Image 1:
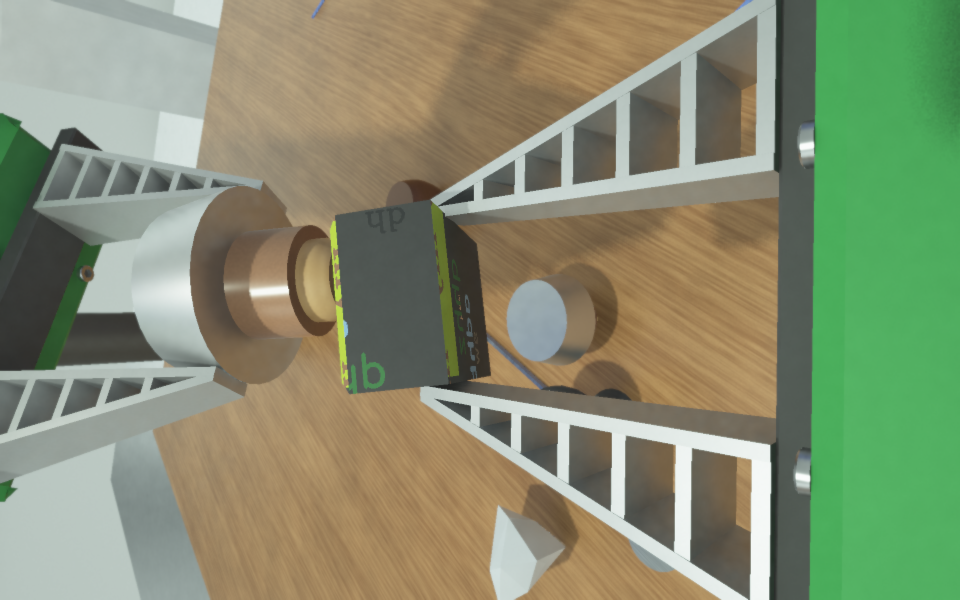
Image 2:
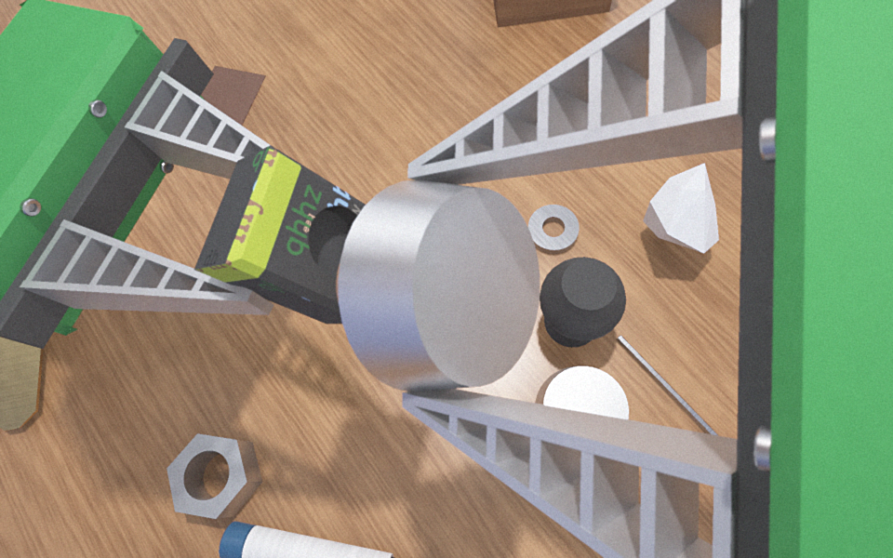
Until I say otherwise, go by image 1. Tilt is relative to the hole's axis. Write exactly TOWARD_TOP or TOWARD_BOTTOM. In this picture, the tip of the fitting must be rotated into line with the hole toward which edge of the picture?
TOWARD_TOP

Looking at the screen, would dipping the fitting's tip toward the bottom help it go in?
No

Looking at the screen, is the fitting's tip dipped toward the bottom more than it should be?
Yes

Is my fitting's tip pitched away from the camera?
No.

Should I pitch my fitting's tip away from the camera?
Yes.

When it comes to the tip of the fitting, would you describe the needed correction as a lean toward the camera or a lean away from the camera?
Away

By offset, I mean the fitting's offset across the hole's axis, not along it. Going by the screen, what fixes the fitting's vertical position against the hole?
Bring it lower

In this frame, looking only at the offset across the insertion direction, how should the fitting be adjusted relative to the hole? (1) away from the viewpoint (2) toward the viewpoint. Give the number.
2

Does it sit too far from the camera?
Yes.

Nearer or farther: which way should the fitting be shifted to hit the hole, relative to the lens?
Nearer
